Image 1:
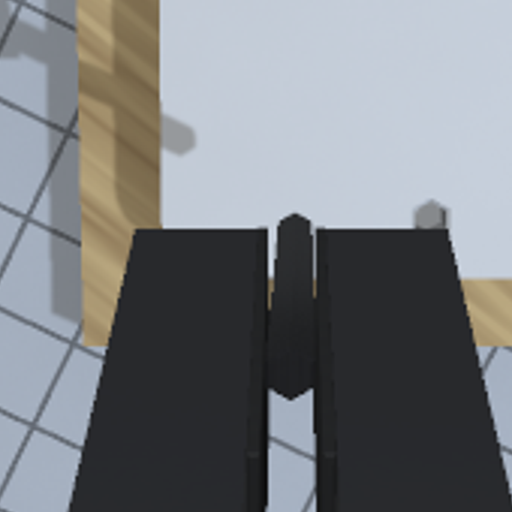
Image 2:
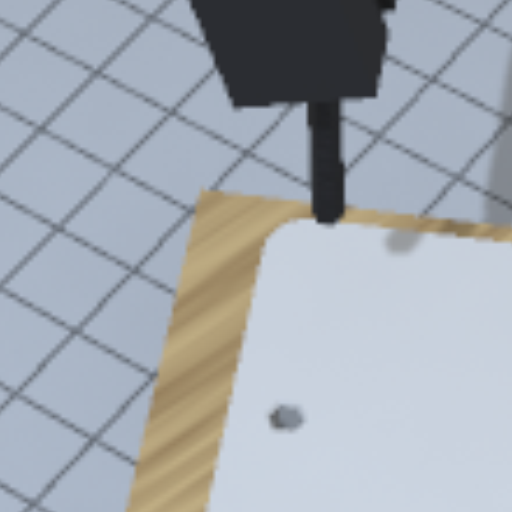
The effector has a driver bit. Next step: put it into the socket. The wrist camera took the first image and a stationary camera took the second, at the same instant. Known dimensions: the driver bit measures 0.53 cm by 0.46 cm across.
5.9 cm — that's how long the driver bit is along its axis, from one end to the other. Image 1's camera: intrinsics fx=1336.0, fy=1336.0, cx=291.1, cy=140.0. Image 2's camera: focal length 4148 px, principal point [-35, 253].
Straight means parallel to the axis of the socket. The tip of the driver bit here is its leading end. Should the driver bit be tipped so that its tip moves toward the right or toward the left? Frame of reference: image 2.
Its tip should move toward the left.
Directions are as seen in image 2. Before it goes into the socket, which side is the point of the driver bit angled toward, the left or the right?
It's angled toward the right.
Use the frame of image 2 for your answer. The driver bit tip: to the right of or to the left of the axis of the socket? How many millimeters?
6 mm right
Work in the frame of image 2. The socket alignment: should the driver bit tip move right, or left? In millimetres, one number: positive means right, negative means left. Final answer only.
-6
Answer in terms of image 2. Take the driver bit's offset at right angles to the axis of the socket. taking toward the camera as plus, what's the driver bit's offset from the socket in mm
-20 mm
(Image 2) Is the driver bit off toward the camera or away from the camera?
away from the camera
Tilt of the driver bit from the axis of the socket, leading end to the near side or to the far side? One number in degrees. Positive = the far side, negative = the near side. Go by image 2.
-1
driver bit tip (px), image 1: [295, 230]
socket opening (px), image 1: [430, 220]
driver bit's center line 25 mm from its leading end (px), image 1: [293, 278]
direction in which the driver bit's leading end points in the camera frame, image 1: [0.01, -0.16, 0.99]
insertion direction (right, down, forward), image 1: [0.00, -0.12, 0.99]
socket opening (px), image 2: [286, 415]
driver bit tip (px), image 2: [328, 215]
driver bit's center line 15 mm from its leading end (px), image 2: [326, 151]
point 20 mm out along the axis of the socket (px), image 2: [286, 337]
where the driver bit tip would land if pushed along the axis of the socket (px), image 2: [327, 317]
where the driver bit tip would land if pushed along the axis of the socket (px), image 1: [294, 198]
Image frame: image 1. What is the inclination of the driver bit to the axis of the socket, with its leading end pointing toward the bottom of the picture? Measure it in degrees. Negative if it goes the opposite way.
-2
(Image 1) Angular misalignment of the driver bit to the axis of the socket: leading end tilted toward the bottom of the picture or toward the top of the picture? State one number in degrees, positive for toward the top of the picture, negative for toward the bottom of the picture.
2
